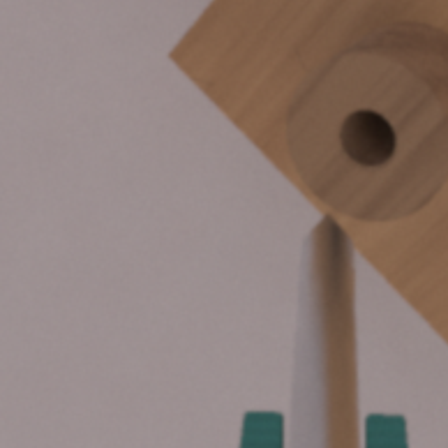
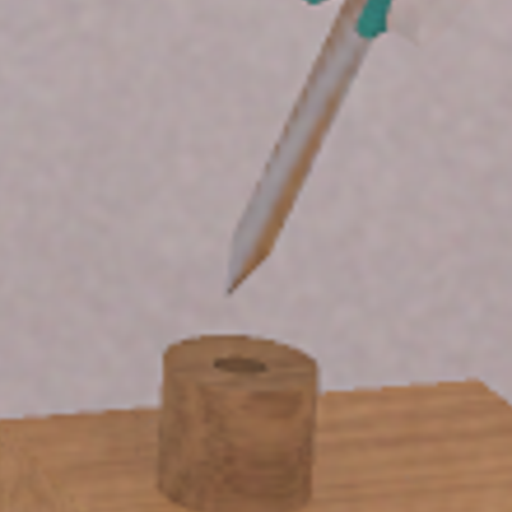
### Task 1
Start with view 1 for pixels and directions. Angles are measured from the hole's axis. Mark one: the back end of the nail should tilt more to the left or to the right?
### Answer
left

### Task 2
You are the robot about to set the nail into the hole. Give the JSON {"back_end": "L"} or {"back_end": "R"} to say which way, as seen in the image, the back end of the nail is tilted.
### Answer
{"back_end": "R"}

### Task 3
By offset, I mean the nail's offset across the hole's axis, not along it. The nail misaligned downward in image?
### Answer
Yes

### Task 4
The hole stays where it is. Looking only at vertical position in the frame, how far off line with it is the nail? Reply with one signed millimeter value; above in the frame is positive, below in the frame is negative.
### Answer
-4.1 mm

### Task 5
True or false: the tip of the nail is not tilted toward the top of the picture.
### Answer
False

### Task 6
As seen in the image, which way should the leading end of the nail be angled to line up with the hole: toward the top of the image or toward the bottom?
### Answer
bottom
